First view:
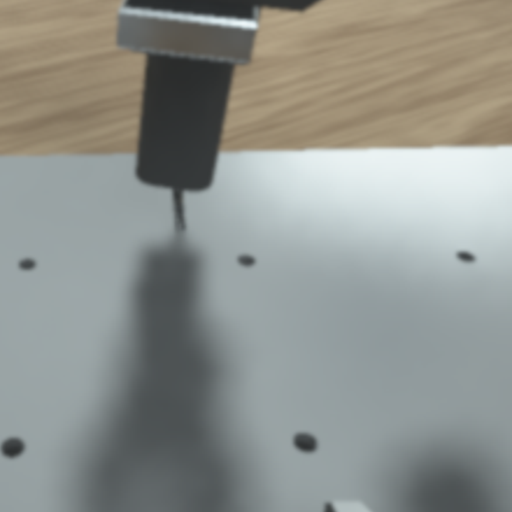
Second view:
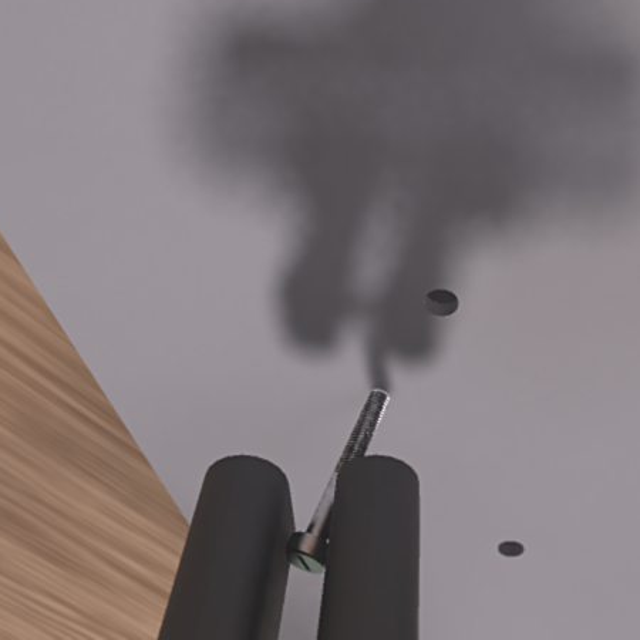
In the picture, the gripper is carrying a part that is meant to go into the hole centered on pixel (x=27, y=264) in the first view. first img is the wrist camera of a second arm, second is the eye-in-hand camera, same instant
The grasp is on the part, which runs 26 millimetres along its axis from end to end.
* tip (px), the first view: (180, 230)
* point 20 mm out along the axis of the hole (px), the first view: (21, 193)
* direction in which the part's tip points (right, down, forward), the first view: [0.13, 0.92, 0.37]
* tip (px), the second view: (380, 395)
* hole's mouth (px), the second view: (510, 548)
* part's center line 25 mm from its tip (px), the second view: (306, 558)
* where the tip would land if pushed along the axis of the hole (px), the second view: (381, 392)
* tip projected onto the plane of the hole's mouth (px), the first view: (180, 232)

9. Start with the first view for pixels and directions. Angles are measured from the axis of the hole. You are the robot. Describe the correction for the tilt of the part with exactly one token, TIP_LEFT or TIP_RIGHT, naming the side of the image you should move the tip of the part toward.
TIP_LEFT

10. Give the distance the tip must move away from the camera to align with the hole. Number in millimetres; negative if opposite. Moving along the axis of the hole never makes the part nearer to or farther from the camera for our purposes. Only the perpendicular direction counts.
-13.6

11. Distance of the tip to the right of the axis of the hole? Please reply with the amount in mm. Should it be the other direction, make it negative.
37.4

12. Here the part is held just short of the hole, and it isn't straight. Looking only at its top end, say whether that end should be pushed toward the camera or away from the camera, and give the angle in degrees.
Toward the camera, 16°
